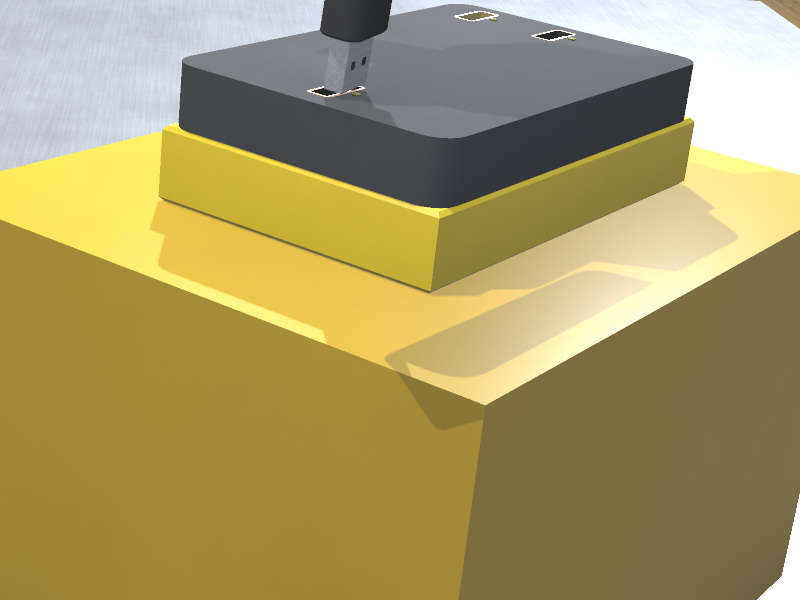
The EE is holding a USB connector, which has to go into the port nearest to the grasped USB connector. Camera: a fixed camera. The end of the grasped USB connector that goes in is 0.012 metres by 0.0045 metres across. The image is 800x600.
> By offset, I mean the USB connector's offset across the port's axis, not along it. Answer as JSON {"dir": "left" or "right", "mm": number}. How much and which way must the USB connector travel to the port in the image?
{"dir": "left", "mm": 1.7}
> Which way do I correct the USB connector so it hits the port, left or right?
left
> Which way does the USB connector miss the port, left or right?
right
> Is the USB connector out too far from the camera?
No
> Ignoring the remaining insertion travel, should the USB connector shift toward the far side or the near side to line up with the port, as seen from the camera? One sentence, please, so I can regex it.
It should shift toward the far side.
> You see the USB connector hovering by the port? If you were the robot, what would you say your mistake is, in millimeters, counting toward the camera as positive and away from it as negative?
+1.7 mm
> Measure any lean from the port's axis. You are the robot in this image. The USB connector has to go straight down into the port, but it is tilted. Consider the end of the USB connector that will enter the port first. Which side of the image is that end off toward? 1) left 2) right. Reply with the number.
1
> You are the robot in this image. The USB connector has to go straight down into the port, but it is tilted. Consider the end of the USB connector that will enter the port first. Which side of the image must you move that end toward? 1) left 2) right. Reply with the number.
2
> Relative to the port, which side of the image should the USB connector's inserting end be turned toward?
Right
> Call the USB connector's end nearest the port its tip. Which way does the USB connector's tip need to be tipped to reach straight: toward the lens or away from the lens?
Toward the lens, by 3°.
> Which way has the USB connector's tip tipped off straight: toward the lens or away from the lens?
Away from the lens, by 3°.
